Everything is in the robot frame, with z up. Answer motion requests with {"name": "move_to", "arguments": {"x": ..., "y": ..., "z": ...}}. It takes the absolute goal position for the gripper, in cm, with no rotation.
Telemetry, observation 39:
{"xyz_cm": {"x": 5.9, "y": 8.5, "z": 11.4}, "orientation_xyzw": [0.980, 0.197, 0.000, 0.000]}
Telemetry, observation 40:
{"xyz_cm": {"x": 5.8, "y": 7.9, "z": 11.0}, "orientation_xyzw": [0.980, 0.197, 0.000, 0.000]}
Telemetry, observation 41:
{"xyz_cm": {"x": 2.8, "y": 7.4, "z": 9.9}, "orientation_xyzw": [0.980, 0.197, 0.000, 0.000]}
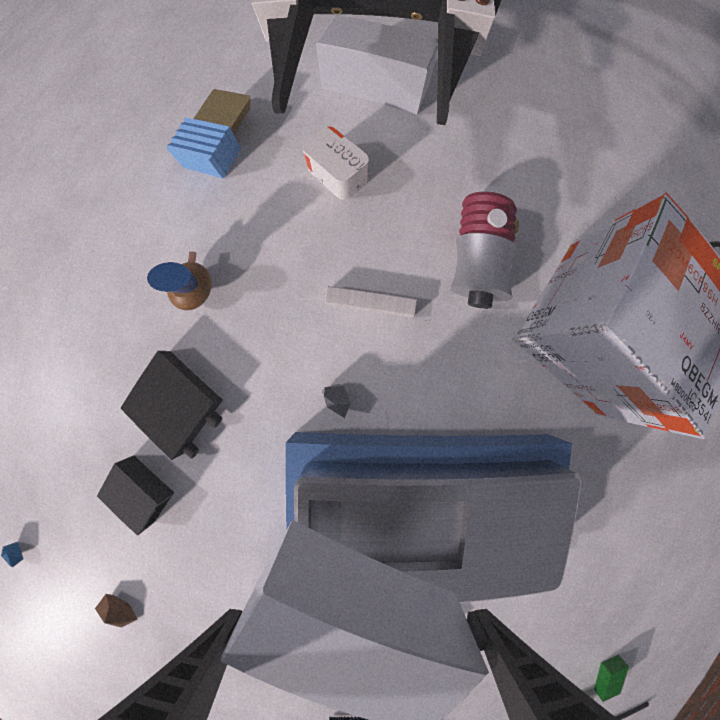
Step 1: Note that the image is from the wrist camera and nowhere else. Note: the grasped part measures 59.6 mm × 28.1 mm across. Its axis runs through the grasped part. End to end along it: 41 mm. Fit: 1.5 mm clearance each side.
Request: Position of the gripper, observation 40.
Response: {"x": 5.8, "y": 7.9, "z": 11.0}
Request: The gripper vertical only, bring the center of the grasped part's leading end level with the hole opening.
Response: {"name": "move_to", "arguments": {"x": 2.8, "y": 7.4, "z": 6.9}}
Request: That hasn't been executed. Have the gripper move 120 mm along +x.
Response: {"name": "move_to", "arguments": {"x": 14.8, "y": 7.4, "z": 9.9}}
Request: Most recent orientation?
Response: [0.980, 0.197, 0.000, 0.000]
